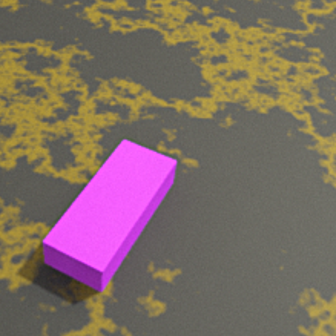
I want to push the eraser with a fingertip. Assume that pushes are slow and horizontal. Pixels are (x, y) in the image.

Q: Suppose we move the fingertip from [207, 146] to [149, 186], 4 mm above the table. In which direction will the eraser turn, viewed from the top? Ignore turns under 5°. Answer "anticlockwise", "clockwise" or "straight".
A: straight
